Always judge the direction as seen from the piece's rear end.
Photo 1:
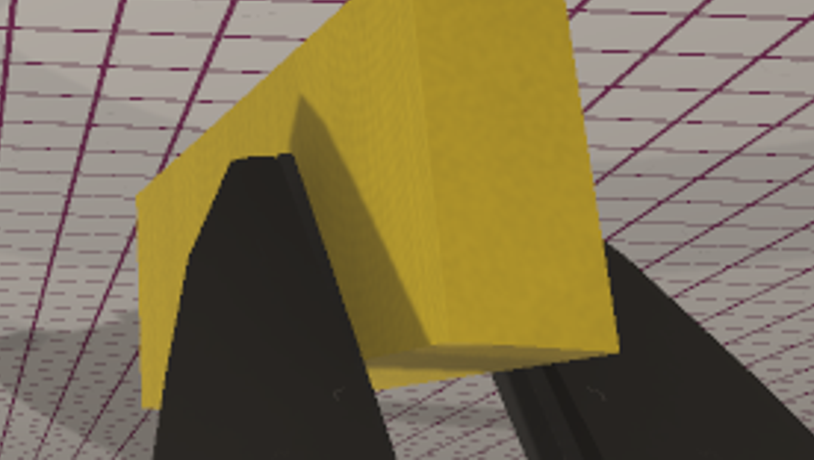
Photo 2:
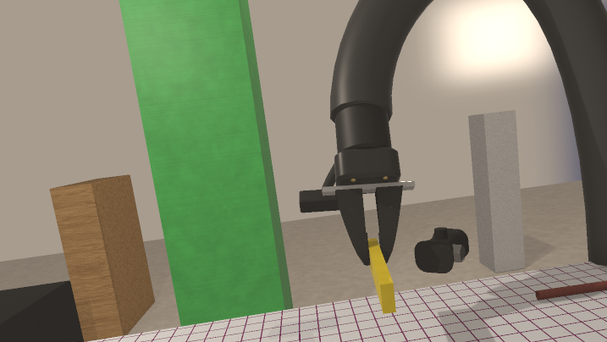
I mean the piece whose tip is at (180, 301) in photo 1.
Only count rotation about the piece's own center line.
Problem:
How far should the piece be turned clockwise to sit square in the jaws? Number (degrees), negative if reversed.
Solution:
-3.5
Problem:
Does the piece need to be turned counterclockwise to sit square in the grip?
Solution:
yes
